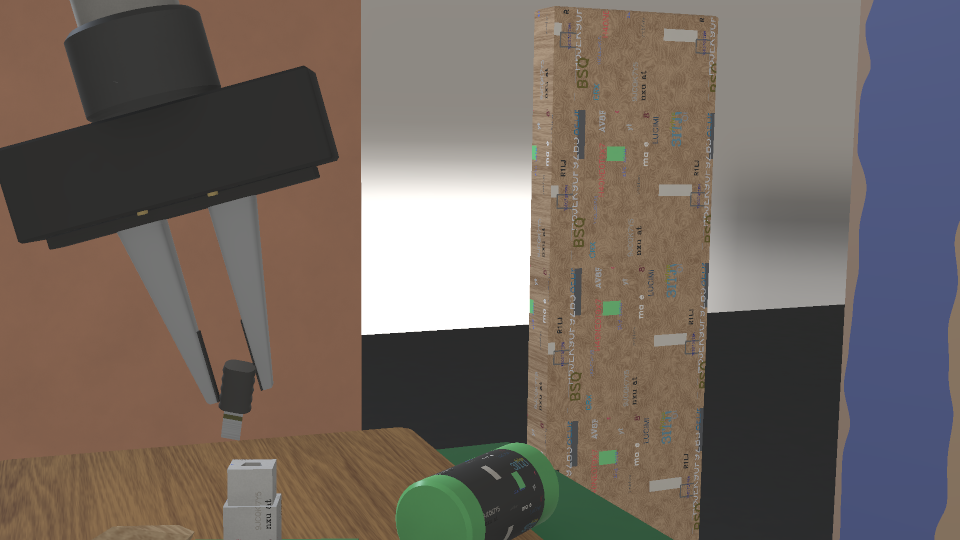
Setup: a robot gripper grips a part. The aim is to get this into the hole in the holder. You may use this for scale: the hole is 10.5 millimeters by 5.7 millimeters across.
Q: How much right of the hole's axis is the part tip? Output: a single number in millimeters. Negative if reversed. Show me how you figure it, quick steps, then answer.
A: Tip at (231, 436), hole at (252, 464)
Gap along the axis ≈ 11.8 mm
Pushed straight in, it lands at (231, 459)
Its miss has a component of 20.4 px left
Scale that way ≈ 2.08 px/mm
Offset = 20.4 / 2.08 = 9.8 mm
=> -9.8
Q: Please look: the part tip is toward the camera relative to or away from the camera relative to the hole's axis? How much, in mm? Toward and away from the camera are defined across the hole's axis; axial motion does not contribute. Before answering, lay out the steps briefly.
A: Tip at (231, 436), hole at (252, 464)
Gap along the axis ≈ 11.8 mm
Pushed straight in, it lands at (231, 459)
Its miss has a component of 5.5 px away from the camera
Scale that way ≈ 0.58 px/mm
Offset = 5.5 / 0.58 = 9.5 mm
=> away, 9.5 mm
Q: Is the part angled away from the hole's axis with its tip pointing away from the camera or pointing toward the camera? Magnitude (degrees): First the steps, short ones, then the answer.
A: If it were straight, the part would be seen about 75° from end-on
It's seen about 57° from end-on
Its upper end leans 75 - 57 = 18° toward the camera, so its tip points away from the camera
=> away, 18 degrees
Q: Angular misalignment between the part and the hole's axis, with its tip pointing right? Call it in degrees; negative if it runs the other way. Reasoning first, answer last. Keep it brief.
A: Tip at (231, 436)
30 mm back along its center line: (237, 384)
If it were straight, that would be at (230, 376)
The difference has a component of 7.4 px right
At about 2.11 px/mm, that's 7.4 / 2.11 = 3.5 mm
Its upper end leans asin(3.5 / 30) = 7° that way, so its tip points left
=> -7
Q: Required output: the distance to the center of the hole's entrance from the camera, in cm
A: 57.1 cm
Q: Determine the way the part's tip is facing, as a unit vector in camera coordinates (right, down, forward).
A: [-0.19, 0.90, 0.40]
